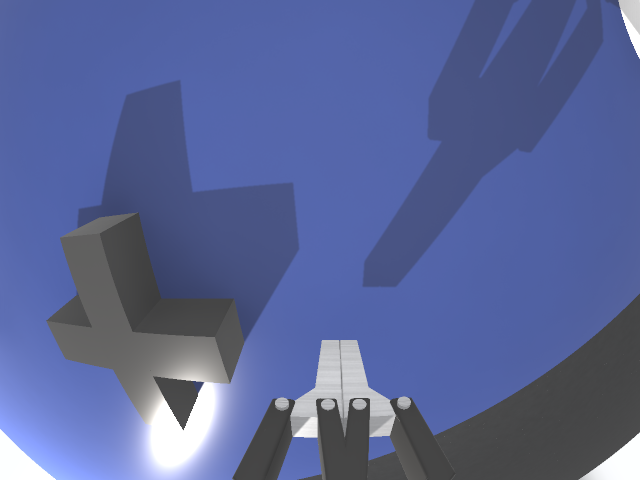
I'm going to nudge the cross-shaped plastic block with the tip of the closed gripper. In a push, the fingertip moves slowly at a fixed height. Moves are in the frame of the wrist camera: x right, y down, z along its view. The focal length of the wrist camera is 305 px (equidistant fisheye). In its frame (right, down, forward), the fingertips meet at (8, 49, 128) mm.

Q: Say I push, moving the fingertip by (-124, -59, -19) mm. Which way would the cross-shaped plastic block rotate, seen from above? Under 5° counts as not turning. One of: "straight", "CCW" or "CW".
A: CCW

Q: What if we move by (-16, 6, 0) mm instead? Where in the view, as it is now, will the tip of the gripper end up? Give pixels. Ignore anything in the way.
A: (303, 363)

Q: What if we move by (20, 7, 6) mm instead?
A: (380, 358)

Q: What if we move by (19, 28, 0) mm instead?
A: (376, 403)

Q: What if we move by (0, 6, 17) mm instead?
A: (336, 350)
